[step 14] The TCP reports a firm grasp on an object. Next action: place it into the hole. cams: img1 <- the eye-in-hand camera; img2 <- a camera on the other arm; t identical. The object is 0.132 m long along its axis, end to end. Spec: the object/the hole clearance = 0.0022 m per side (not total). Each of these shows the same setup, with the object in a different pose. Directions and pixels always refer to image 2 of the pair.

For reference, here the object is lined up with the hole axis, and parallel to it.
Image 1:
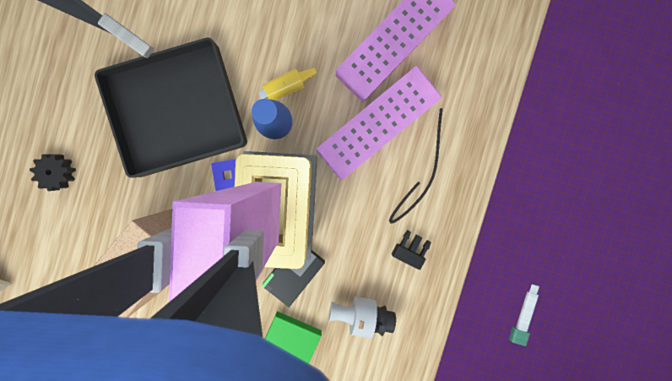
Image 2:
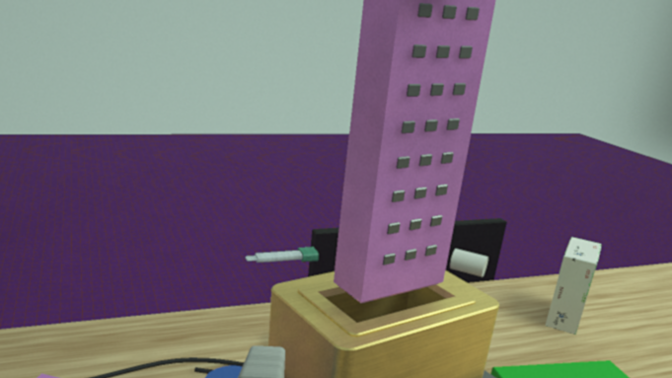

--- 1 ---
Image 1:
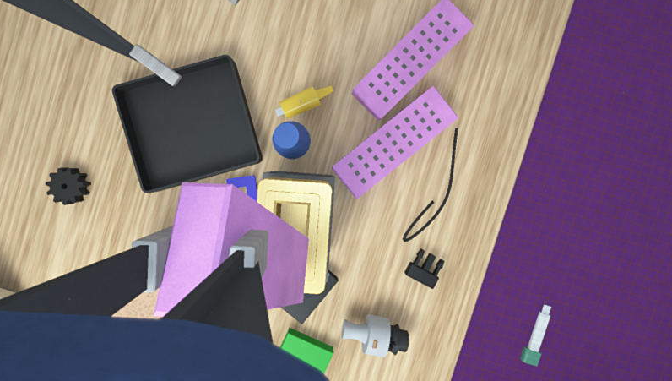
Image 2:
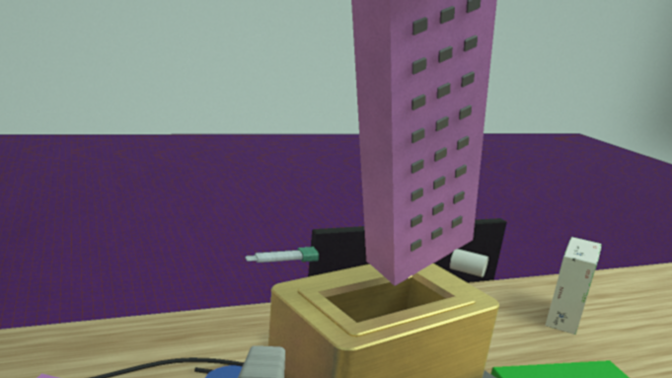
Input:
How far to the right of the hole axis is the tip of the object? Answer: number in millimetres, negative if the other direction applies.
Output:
10
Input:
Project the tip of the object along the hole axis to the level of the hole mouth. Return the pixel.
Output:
[415, 280]

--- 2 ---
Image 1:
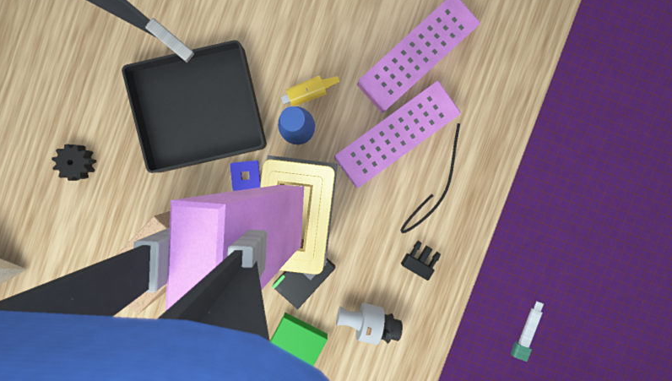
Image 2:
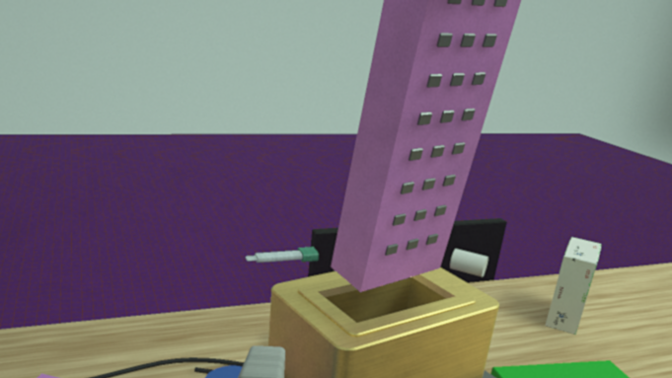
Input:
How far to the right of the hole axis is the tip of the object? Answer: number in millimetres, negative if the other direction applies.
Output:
-2
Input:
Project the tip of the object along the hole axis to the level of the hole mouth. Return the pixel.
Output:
[382, 295]
